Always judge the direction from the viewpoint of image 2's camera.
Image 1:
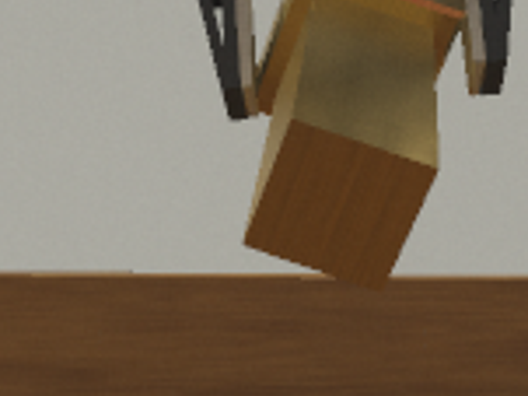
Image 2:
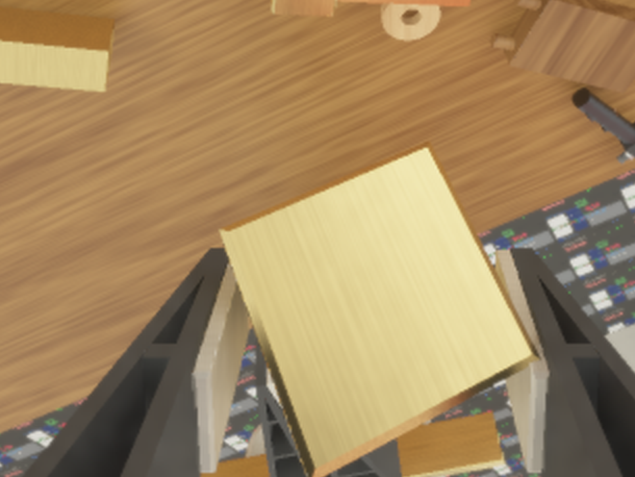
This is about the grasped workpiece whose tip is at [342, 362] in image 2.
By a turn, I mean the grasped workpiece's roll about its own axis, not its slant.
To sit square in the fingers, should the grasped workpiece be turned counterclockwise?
No

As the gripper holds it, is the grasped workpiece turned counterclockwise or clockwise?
Counterclockwise
